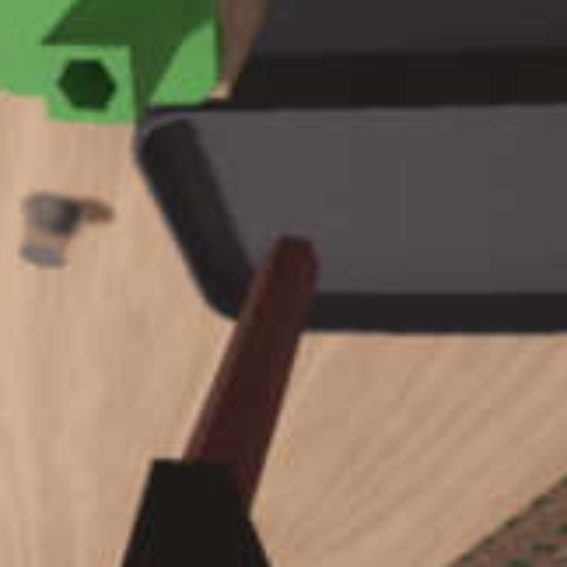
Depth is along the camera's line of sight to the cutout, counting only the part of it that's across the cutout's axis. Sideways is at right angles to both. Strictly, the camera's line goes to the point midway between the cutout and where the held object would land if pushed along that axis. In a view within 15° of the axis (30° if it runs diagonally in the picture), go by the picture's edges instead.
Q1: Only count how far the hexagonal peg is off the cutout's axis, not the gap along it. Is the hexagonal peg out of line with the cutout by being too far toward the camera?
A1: No
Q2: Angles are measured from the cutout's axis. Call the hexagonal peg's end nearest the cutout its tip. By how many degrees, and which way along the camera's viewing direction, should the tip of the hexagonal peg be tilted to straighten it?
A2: 9° toward the camera
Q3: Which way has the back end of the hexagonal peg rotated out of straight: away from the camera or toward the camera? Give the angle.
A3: Toward the camera, 9°
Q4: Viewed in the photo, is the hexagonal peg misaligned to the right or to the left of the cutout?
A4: Right
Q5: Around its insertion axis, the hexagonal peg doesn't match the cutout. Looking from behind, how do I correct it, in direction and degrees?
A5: Counter-clockwise by 9°
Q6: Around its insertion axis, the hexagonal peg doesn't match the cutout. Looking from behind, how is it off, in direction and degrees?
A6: Clockwise by 9°
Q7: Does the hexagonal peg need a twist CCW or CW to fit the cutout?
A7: It needs a 9° twist CCW.
